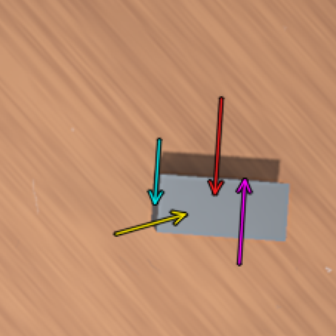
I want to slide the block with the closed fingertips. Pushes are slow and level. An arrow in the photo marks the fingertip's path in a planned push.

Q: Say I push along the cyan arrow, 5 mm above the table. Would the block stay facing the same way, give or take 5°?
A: No
